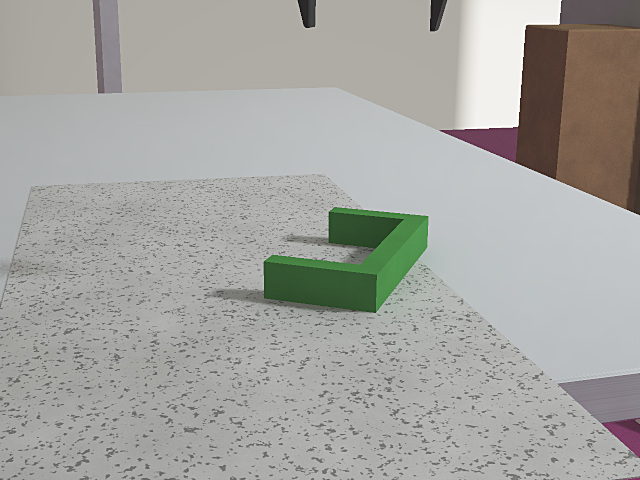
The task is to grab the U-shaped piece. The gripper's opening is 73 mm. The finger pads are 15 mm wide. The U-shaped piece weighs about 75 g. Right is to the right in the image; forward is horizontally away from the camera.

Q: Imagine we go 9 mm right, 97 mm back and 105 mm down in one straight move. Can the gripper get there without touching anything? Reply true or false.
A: true
